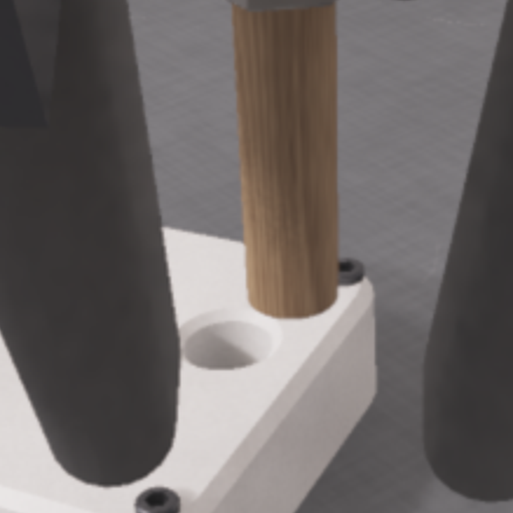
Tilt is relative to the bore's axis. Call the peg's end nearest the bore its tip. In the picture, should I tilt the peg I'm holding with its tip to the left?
No
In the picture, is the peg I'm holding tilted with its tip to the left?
Yes
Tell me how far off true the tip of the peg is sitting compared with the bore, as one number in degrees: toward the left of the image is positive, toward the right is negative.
2°
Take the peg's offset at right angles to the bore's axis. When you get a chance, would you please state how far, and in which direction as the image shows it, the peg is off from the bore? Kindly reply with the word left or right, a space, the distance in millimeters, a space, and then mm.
right 9.6 mm
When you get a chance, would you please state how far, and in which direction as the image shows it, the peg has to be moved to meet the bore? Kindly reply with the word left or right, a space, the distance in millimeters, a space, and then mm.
left 9.6 mm
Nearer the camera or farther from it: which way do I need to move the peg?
Farther from it.
